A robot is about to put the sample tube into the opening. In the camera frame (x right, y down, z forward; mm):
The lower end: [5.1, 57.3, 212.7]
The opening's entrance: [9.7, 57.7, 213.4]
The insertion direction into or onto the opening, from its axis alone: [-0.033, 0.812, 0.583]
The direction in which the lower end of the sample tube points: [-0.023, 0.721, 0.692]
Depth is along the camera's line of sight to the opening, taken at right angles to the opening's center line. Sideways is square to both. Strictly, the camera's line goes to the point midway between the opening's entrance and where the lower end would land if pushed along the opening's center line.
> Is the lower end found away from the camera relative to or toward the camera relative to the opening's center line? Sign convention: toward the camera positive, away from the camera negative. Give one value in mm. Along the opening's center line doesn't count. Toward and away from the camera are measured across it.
+1

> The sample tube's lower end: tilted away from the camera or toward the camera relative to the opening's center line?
away

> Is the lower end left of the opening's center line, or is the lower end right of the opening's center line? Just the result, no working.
left
